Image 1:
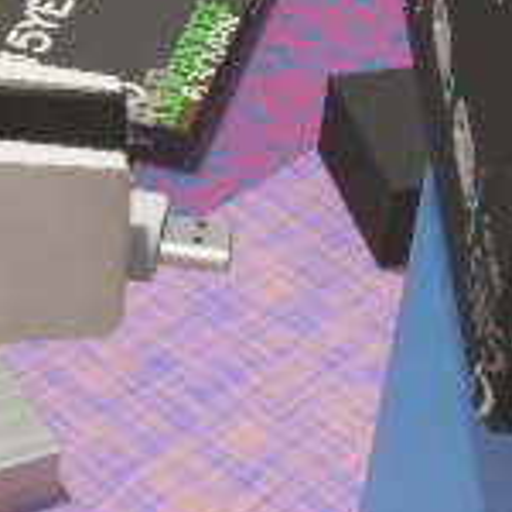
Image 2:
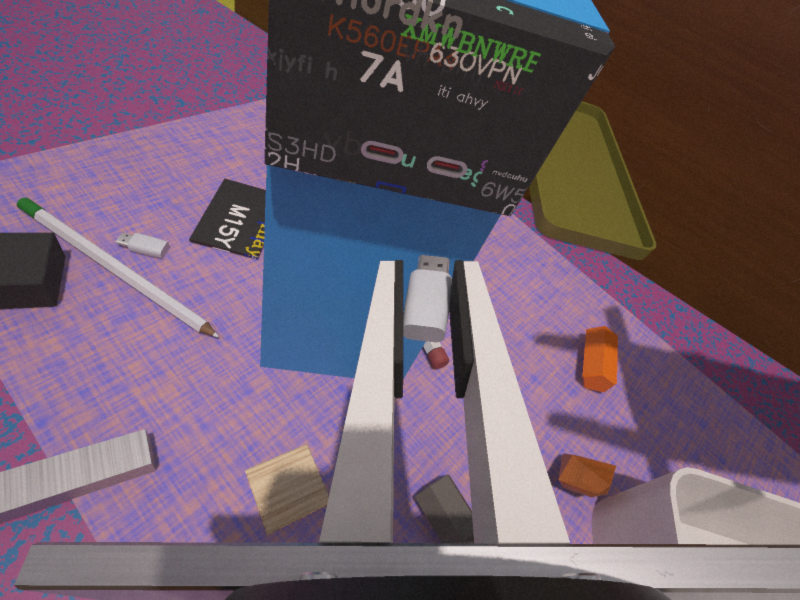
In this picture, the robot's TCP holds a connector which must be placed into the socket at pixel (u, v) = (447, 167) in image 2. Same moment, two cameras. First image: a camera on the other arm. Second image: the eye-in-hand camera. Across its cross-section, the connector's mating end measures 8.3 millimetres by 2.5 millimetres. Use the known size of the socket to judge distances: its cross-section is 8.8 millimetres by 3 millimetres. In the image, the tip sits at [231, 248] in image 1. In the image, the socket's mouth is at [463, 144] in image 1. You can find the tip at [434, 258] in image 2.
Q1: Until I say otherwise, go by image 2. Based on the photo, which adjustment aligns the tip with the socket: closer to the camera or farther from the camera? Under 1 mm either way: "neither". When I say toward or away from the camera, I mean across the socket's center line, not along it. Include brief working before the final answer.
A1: Image 2: tip at [434, 258], socket at [447, 167]
Image 1: tip at [231, 248], socket at [463, 144]
Let g be the gap along the axis, d the offset away from image 2's camera, and s the offset to the right in image 2
s ≈ -5.2 mm
In image 2 it looks 22.6 mm out along the axis: 0.6 g + 0.8 d + 0.03 s = 22.6
In image 1 it looks 21.8 mm out along the axis: 0.98 g + 0.05 d - 0.19 s = 21.8
Solving: g = 20.6 mm, d = 13.0 mm
Answer: closer
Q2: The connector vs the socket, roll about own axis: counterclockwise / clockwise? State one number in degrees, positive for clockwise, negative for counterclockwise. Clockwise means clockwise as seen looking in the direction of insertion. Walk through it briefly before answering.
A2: Across its tip, its midline runs from [418, 257] to [449, 260]
Matched to the socket, that would run from [419, 254] to [448, 263]
So it's rolled about 15° counterclockwise
Answer: -15
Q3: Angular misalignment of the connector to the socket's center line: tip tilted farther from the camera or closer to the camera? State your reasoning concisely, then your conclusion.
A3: Tip at [434, 258]
20 mm back along its center line: [425, 319]
If it were straight, that would be at [437, 321]
The difference has a component of 2.5 px closer to the camera
At about 2.38 px/mm, that's 2.5 / 2.38 = 1.1 mm
Its rear end leans asin(1.1 / 20) = 3° that way, so its tip points farther from the camera
Answer: farther
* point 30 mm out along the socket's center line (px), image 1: [146, 129]
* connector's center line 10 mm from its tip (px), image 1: [130, 234]
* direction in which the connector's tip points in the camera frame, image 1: [0.99, 0.14, -0.04]
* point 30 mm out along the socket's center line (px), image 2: [454, 249]
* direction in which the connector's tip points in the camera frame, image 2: [0.15, -0.78, 0.61]
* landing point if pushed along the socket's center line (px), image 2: [431, 206]
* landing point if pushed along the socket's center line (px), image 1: [439, 258]
